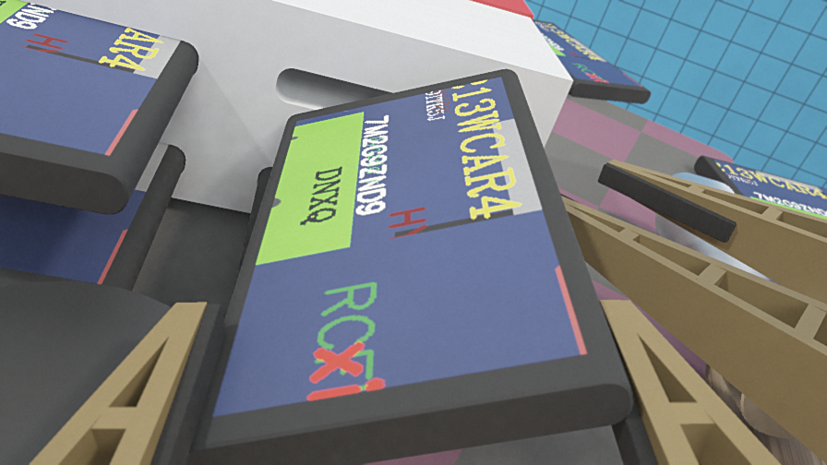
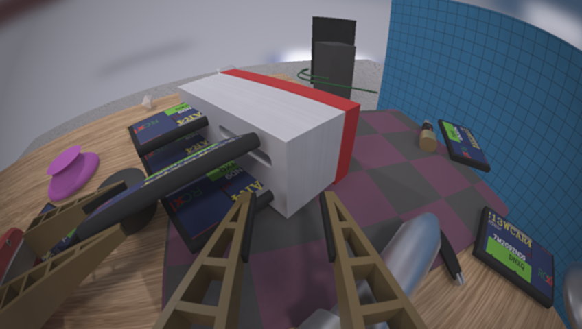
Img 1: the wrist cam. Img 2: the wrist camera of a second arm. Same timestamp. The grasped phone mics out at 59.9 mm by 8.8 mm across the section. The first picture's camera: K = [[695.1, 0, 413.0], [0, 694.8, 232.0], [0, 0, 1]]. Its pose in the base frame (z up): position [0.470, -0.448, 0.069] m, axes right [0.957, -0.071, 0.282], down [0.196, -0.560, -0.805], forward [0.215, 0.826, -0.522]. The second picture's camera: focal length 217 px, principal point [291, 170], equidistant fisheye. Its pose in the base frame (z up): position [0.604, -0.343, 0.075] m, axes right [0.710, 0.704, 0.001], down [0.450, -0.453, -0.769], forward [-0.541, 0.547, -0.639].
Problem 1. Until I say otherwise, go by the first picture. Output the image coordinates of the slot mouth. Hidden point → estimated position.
[393, 110]

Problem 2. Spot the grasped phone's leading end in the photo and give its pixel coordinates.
[401, 107]

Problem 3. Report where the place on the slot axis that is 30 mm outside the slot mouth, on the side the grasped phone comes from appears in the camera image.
[400, 167]

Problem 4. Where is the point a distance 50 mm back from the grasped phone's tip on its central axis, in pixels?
[401, 215]

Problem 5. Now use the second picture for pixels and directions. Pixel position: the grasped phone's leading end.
[238, 142]

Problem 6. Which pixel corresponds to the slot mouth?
[241, 143]

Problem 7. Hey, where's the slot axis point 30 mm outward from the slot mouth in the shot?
[201, 163]

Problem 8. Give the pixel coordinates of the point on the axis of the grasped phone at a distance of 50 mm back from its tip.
[167, 178]

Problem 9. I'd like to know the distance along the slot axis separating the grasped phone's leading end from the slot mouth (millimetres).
3 mm

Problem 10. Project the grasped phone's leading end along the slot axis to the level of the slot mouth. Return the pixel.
[241, 141]

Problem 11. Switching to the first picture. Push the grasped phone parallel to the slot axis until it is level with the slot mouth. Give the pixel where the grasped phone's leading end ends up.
[400, 102]

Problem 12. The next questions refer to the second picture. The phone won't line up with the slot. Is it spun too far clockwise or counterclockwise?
It's spun 29.2° too far counterclockwise.

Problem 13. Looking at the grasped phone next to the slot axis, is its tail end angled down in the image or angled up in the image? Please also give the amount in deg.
Up, 0.7°

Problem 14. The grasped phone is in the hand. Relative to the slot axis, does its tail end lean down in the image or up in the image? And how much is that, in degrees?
Up, 0.7°

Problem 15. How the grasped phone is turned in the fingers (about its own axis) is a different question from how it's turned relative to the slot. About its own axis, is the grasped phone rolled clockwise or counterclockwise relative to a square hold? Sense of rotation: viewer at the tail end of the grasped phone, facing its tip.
Counterclockwise

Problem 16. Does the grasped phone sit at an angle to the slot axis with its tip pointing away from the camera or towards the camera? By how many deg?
Towards, 3.2°

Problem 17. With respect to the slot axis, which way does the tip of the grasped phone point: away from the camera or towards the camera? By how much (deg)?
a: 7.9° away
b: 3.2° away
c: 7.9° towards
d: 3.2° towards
d

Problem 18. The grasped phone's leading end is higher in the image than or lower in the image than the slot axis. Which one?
Higher

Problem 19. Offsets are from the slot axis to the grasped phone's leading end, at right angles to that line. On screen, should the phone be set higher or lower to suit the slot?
lower

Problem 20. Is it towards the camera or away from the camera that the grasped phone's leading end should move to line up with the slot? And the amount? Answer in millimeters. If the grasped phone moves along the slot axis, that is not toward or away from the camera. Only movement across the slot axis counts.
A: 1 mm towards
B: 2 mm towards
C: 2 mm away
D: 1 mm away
C

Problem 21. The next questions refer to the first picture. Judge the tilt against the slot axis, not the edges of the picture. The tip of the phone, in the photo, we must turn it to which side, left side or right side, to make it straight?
left

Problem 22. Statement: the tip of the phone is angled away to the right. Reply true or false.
true
